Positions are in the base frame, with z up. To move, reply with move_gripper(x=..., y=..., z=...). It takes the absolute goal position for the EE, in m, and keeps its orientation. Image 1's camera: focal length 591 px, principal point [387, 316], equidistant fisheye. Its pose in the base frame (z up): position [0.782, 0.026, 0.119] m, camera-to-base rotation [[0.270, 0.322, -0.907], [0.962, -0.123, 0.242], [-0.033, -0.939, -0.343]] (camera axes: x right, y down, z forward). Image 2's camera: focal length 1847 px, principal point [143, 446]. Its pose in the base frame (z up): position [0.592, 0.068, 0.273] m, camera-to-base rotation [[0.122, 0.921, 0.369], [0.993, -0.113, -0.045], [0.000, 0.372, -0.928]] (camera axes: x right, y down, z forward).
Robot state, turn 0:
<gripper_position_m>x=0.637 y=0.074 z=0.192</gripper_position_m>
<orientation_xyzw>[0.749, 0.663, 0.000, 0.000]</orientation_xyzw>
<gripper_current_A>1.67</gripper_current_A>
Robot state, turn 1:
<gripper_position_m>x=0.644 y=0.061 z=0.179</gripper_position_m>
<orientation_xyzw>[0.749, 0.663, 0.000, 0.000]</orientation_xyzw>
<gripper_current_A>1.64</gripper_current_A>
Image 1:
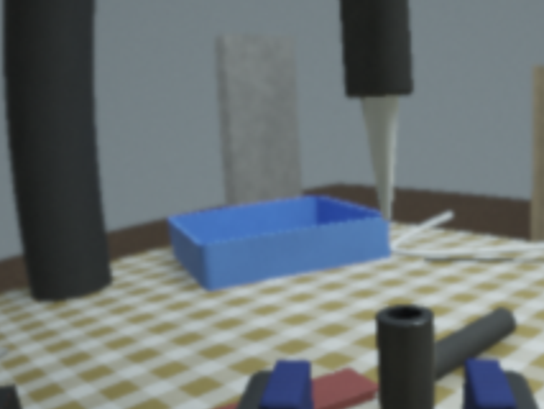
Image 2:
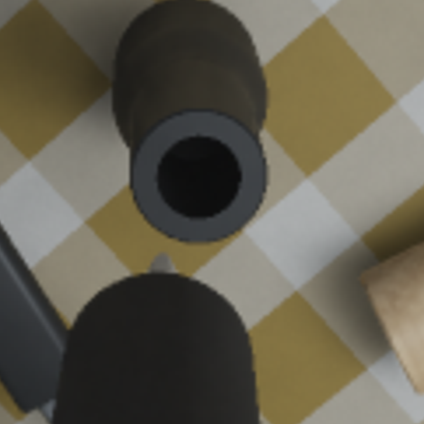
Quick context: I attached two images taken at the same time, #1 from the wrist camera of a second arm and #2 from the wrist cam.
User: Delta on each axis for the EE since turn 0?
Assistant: x=0.007 y=-0.013 z=-0.013
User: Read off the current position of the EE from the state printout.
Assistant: x=0.644 y=0.061 z=0.179
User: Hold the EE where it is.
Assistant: move_gripper(x=0.644, y=0.061, z=0.179)
